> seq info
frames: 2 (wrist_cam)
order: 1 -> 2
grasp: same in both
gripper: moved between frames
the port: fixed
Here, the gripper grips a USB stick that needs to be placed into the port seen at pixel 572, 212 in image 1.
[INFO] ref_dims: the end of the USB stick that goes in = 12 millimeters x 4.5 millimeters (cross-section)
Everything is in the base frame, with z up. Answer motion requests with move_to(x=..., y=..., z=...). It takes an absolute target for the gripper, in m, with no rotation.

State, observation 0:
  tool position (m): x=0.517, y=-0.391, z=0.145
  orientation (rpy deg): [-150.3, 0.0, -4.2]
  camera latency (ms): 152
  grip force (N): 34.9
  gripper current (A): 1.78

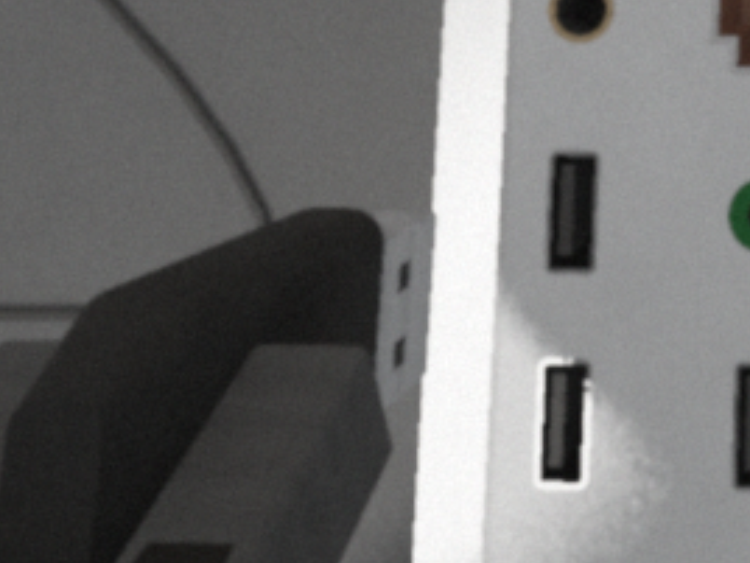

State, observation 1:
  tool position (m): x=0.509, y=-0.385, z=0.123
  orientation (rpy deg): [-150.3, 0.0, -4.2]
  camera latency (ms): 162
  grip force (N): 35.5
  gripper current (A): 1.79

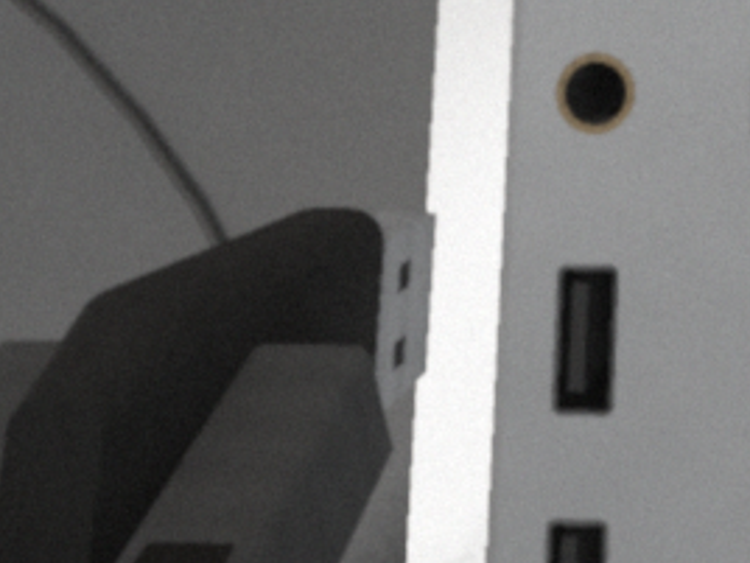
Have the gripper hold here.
move_to(x=0.509, y=-0.385, z=0.123)

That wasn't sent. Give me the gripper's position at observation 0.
x=0.517, y=-0.391, z=0.145
